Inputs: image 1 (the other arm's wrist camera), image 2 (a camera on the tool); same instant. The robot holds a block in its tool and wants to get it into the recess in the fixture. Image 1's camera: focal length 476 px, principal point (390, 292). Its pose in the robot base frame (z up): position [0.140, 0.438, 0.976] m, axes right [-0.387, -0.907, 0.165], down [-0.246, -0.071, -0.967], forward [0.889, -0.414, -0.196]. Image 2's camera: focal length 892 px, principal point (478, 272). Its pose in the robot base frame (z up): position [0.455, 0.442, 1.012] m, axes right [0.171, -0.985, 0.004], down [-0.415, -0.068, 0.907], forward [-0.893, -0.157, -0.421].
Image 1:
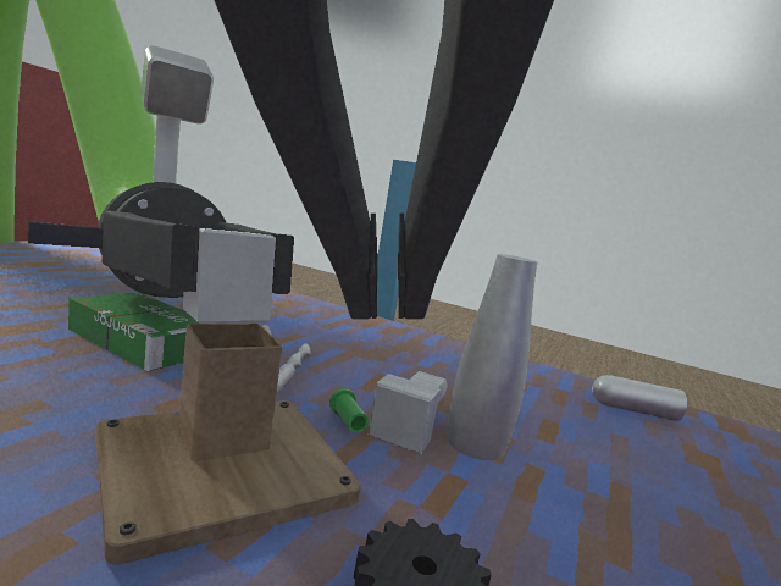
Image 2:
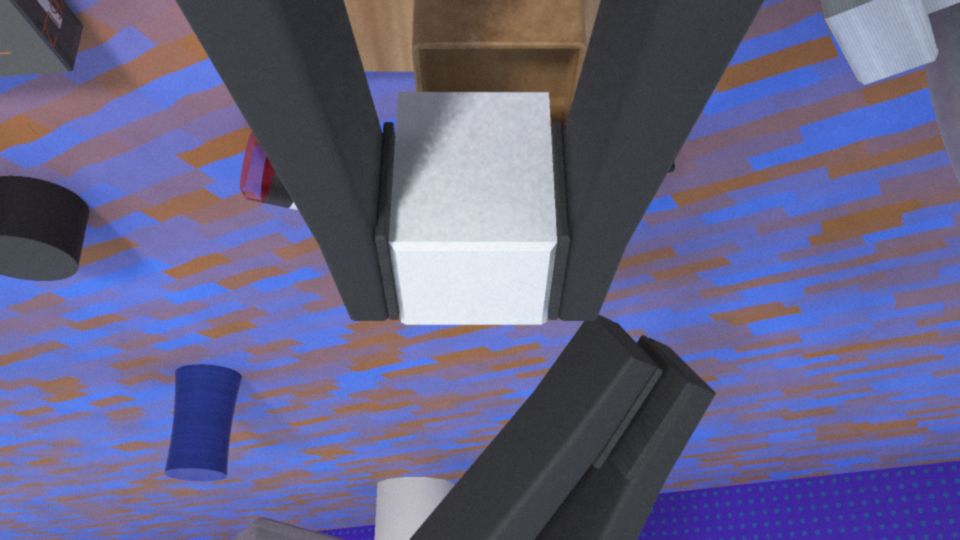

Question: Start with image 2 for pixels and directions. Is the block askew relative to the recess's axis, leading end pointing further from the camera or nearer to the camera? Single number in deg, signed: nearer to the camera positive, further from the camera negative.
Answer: -7
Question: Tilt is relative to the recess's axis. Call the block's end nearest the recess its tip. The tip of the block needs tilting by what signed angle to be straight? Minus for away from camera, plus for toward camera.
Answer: +7°
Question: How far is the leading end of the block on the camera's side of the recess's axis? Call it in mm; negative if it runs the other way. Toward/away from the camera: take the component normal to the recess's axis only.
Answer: -1
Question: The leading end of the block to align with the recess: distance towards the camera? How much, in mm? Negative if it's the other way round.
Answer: 1
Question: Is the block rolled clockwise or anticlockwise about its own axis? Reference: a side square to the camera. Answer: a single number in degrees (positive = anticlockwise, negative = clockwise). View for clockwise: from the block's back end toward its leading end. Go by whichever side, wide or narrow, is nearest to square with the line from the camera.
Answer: 0
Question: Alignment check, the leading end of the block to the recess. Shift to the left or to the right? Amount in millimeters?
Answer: 4 mm right
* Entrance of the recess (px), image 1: (234, 334)
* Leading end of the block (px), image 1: (225, 317)
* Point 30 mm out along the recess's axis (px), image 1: (242, 258)
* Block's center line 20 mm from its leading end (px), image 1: (228, 263)
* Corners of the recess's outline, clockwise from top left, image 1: (189, 324), (257, 323), (280, 345), (204, 348)
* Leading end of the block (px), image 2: (473, 136)
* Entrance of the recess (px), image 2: (497, 97)
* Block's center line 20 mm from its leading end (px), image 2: (473, 228)
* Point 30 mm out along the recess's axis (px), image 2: (500, 243)
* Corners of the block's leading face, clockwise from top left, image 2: (404, 91), (542, 91), (535, 176), (413, 176)
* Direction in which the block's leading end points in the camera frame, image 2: [0.00, -0.85, 0.52]
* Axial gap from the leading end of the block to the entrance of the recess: 8 mm
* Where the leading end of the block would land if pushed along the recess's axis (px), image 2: (473, 101)
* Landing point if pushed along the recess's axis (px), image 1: (223, 336)
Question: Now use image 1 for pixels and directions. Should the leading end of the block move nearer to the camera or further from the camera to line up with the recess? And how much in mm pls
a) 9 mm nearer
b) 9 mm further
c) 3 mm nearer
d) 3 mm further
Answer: d
